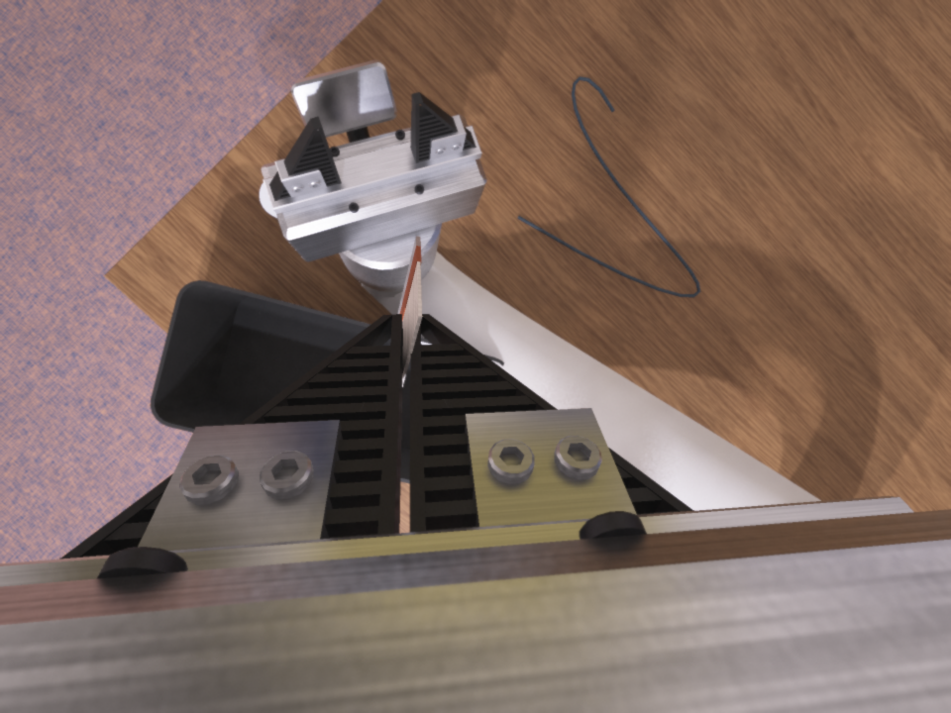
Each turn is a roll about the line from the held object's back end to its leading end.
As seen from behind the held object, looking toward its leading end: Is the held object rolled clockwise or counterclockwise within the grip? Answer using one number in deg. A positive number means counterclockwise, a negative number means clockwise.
-14
